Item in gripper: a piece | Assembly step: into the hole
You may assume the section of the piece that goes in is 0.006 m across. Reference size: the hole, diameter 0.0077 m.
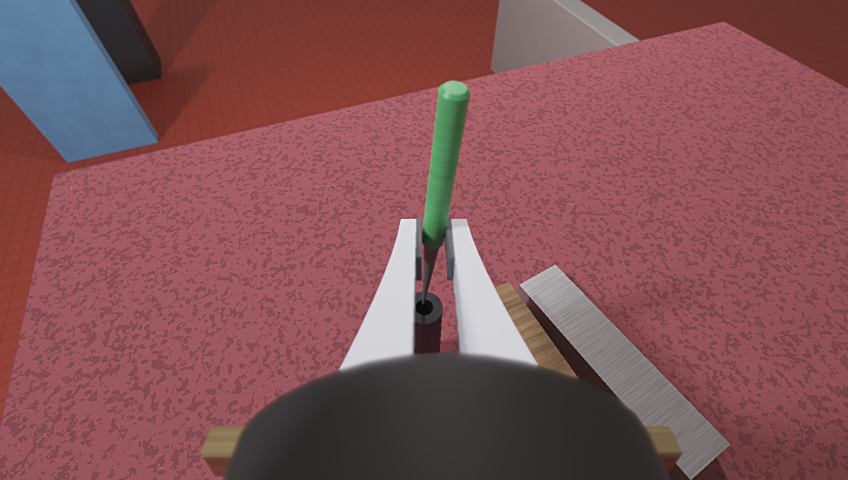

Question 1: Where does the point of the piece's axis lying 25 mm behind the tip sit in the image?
(428, 269)
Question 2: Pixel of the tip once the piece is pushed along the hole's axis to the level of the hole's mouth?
(423, 303)
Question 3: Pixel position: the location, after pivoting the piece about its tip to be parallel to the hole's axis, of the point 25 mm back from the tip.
(423, 269)
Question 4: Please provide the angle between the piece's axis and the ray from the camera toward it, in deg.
30
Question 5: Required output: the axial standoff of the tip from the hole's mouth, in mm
0
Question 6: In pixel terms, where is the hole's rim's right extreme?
(433, 307)
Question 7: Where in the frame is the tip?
(423, 302)
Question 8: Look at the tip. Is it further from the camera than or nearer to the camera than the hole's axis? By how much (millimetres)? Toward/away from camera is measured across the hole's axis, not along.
2 mm further
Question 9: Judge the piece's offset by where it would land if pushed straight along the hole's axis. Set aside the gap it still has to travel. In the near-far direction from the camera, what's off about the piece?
It's too far from the camera.
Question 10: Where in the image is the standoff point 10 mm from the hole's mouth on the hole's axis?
(424, 295)
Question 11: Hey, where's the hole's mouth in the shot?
(424, 307)
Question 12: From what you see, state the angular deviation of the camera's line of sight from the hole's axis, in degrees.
29
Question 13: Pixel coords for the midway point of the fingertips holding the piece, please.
(433, 228)
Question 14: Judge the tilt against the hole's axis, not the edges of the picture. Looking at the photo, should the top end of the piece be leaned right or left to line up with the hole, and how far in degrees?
Left, 4°
